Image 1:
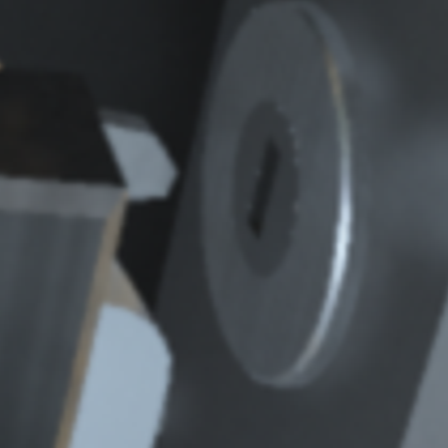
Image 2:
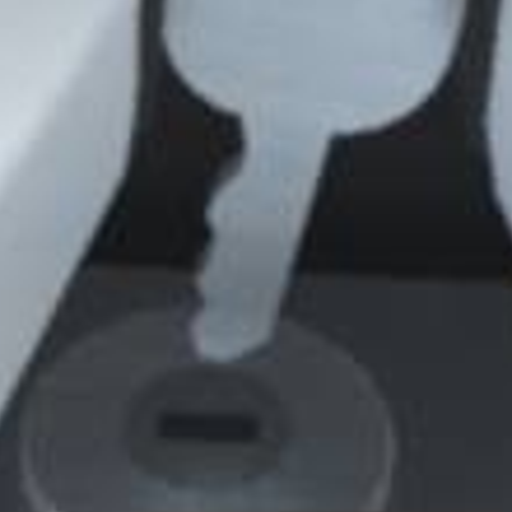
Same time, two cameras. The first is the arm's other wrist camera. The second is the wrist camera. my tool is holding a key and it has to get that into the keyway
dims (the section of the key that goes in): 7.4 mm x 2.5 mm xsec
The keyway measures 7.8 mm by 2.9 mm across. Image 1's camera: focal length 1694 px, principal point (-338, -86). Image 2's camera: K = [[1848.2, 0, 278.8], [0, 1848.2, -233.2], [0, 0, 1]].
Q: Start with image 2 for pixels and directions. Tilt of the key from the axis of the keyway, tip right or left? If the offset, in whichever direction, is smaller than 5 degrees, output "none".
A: left
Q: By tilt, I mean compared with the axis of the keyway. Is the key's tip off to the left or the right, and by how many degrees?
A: The left, 10°
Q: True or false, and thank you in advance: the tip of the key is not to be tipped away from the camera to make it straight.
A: True
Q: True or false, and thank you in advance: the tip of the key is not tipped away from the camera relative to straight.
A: False
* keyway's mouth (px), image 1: (264, 187)
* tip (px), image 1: (166, 174)
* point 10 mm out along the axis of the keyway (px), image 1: (133, 177)
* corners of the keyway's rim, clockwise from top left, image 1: (269, 133), (281, 153), (259, 241), (247, 220)
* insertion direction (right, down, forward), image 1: [1.00, 0.08, 0.01]
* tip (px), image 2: (212, 346)
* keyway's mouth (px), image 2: (208, 427)
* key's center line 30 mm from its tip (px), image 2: (303, 32)
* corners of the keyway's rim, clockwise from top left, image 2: (159, 412), (258, 415), (258, 443), (157, 439)
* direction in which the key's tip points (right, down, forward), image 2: [-0.23, 0.87, 0.44]
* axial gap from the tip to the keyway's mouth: 7 mm
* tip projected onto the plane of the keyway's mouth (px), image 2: (208, 419)
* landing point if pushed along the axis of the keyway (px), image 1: (261, 181)
